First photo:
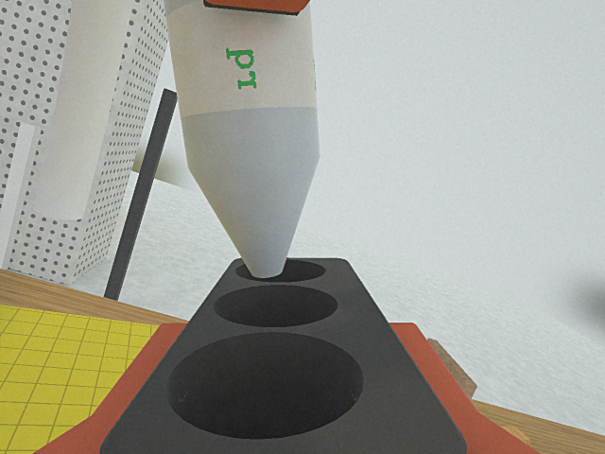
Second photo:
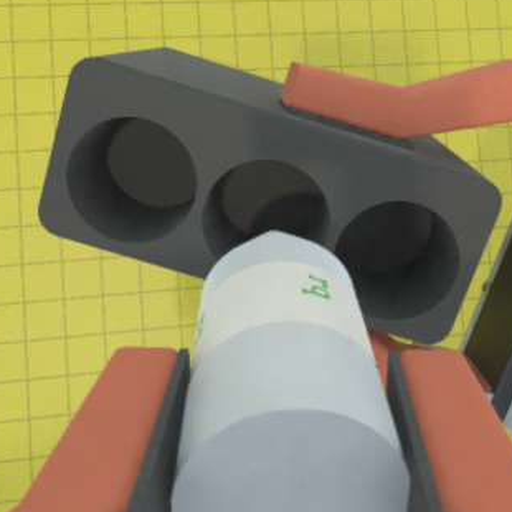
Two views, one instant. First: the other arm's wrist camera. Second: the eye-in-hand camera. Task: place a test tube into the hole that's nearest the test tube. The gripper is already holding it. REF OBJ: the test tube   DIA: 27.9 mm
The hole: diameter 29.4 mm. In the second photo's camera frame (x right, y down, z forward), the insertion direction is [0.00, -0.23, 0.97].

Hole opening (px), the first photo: x=276, y=302
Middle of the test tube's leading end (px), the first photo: x=267, y=272
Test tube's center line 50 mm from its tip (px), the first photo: x=241, y=34
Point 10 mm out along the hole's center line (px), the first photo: x=276, y=261
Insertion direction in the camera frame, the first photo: [-0.01, 0.99, 0.13]
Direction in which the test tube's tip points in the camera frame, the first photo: [0.08, 0.97, 0.22]
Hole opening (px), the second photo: x=266, y=222
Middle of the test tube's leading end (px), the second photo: x=273, y=245
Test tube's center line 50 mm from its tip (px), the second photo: x=284, y=396
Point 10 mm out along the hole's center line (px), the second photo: x=263, y=236
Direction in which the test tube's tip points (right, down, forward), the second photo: [-0.06, -0.34, 0.94]
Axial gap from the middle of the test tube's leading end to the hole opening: 8 mm
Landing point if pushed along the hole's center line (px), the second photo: x=275, y=233
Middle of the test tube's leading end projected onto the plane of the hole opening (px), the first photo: x=267, y=306

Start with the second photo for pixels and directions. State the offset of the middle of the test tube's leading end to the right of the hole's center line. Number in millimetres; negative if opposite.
2

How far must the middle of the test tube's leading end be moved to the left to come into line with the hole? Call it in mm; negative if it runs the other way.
2

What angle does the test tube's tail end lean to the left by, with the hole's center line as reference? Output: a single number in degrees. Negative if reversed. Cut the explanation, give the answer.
-5

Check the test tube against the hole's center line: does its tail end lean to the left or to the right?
Right

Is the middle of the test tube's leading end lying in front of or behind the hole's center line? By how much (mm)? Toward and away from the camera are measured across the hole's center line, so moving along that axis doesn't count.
Behind, 2 mm

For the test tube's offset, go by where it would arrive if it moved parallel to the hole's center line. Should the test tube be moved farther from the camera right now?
No

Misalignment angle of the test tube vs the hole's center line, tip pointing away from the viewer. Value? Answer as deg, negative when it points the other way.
-6

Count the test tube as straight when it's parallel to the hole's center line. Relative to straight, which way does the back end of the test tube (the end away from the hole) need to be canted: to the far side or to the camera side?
Camera side
